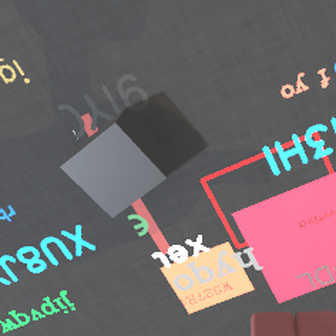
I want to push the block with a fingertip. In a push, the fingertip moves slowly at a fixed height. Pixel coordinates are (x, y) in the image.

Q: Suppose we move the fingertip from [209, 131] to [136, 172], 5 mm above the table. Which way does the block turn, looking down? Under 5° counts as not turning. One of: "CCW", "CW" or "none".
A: CW
